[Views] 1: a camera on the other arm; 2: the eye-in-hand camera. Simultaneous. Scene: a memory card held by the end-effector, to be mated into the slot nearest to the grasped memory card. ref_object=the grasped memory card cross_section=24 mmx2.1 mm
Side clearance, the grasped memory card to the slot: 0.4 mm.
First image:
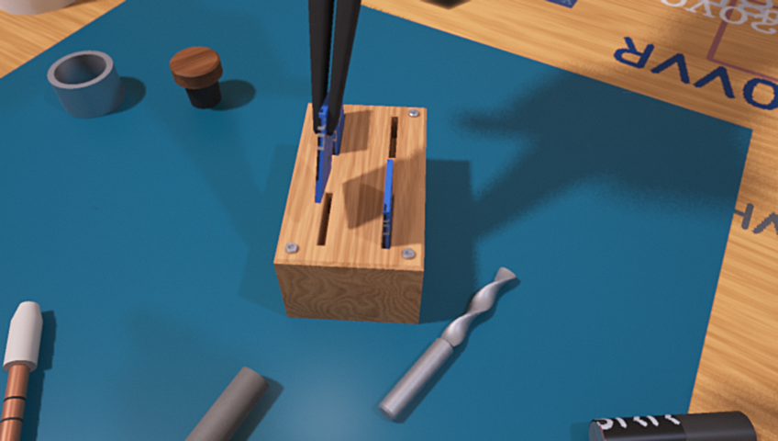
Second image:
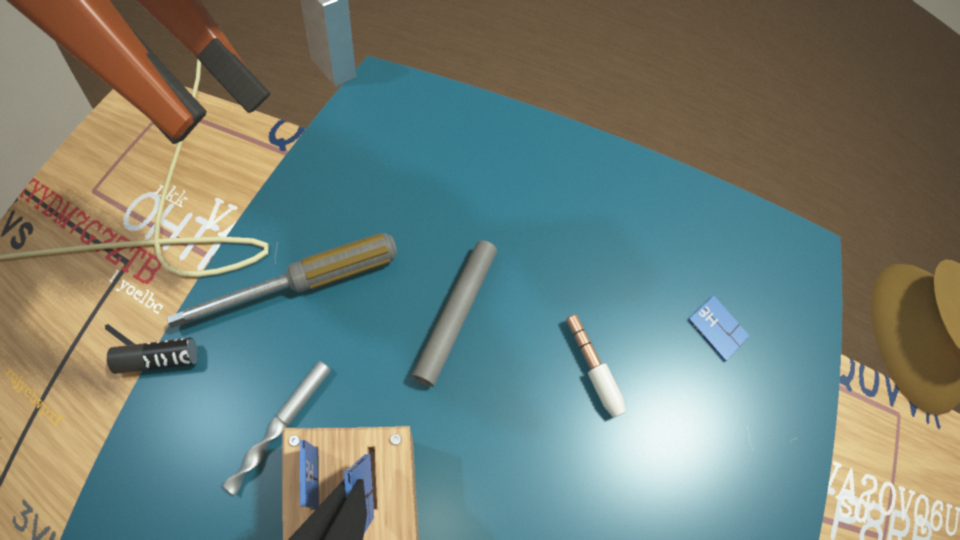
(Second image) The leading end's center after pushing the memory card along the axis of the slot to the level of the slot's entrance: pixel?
(373, 488)
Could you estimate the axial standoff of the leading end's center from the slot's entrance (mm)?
12 mm
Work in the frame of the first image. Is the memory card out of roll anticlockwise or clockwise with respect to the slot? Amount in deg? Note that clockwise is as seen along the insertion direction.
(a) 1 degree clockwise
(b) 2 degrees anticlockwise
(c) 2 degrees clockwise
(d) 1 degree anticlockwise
c
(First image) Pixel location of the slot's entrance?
(325, 217)
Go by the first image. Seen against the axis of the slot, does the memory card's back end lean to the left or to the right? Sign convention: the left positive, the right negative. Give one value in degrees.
-9
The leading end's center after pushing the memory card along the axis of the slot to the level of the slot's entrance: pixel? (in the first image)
(326, 208)
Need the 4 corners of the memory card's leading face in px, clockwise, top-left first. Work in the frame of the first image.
(325, 169), (331, 170), (320, 203), (314, 203)
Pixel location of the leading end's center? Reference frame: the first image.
(323, 185)
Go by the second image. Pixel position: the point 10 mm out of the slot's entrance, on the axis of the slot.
(368, 475)
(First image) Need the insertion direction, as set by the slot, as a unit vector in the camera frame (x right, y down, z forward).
[-0.01, 0.63, 0.78]
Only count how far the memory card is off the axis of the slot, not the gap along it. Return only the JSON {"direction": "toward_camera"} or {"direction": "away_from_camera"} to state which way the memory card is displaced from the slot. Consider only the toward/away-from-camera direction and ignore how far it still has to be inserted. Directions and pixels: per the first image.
{"direction": "away_from_camera"}
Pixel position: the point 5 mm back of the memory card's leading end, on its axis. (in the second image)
(366, 489)
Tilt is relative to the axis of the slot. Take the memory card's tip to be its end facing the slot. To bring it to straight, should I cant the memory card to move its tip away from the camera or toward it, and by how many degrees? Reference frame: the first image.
Tip away from the camera, 17°
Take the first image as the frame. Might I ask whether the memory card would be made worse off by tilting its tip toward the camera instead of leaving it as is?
Yes
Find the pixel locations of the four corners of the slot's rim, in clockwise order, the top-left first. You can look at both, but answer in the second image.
(367, 446), (374, 446), (377, 509), (369, 509)
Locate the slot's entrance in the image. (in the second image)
(372, 477)
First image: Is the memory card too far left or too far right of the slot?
right
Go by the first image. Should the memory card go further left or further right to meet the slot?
left
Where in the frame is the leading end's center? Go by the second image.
(369, 486)
